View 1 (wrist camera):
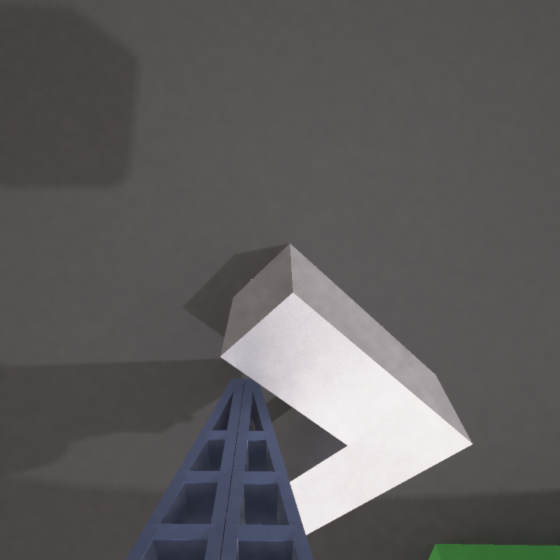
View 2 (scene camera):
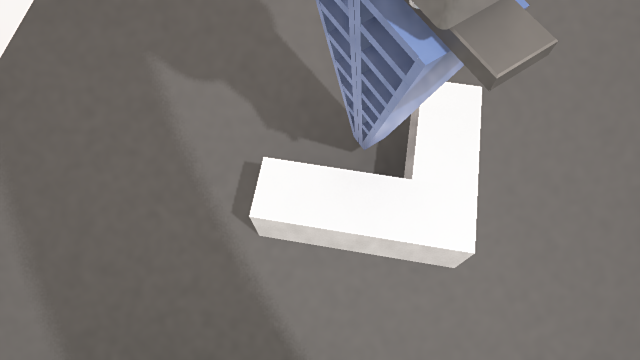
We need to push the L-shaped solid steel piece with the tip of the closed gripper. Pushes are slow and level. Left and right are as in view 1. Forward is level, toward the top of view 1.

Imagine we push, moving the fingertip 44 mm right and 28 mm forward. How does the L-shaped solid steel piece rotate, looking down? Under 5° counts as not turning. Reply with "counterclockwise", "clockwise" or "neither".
clockwise

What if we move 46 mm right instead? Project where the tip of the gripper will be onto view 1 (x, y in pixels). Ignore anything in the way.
[379, 391]
